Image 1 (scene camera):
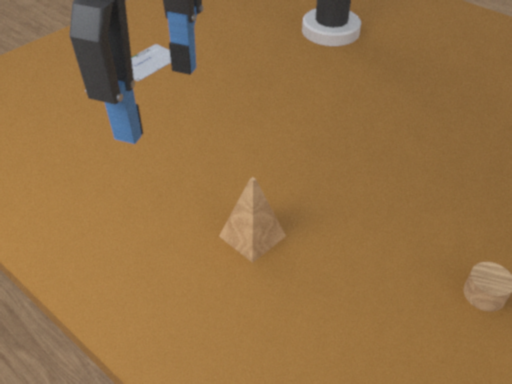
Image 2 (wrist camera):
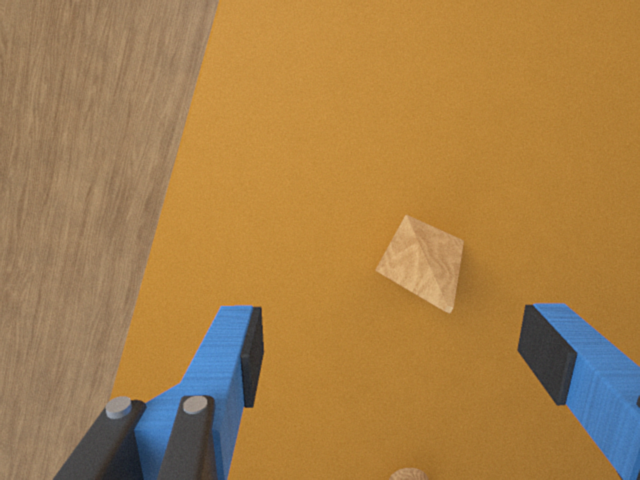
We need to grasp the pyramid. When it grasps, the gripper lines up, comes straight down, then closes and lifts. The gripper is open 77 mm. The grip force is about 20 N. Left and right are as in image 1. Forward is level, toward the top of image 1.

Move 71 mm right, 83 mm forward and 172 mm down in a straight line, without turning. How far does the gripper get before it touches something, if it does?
About 171 mm
